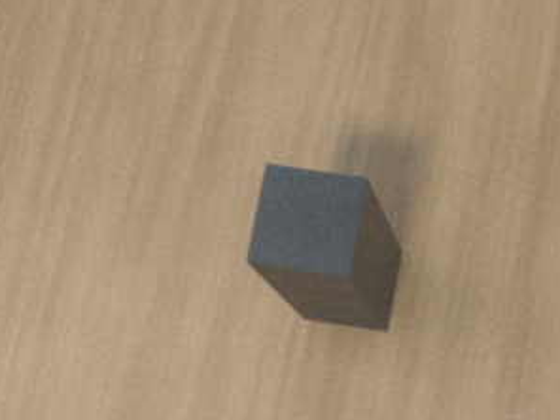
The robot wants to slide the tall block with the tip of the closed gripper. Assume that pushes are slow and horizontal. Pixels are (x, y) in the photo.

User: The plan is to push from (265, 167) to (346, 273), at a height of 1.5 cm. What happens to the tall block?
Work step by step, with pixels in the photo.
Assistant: In the photo, it goes mostly down.
The center of mass is at (332, 256). Projected to the push's height, it's at (345, 274).
The push's line passes through the center of mass.
Pushing down, through the center of mass, slides it with almost no turn.
Answer: It slides along with almost no turn.
